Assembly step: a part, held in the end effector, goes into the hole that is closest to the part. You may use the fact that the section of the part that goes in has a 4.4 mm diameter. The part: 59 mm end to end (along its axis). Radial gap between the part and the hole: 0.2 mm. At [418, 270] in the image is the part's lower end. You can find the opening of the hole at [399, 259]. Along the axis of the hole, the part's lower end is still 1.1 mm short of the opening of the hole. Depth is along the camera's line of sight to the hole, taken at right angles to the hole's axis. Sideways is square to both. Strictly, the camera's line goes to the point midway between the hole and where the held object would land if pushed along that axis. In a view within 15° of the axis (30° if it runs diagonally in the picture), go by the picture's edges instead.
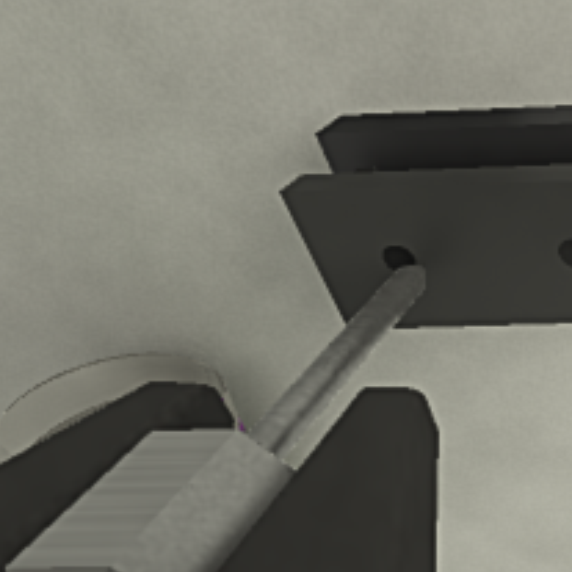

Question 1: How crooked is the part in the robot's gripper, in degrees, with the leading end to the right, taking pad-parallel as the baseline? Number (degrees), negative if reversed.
0

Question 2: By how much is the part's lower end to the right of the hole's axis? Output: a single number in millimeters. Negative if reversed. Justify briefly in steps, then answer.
Leading end at [418, 270], hole at [399, 259]
Gap along the axis ≈ 1.1 mm
Pushed straight in, it lands at [421, 267]
Its miss has a component of 21.8 px to the right
Scale that way ≈ 7.54 px/mm
Offset = 21.8 / 7.54 = 2.9 mm
=> 2.9

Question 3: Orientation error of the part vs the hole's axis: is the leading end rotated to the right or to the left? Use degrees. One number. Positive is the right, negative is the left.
1

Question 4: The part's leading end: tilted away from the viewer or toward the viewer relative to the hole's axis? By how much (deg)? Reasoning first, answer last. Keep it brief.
If it were straight, the part would be seen about 41° from end-on
It's seen about 40° from end-on
Its back end leans 41 - 40 = 1° toward the viewer, so its leading end points away from the viewer
=> Away, 1°
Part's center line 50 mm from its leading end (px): [181, 542]
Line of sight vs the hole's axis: 41°
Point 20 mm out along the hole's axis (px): [328, 341]
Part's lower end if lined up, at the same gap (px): [396, 263]
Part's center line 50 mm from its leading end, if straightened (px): [190, 551]
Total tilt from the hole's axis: 1°
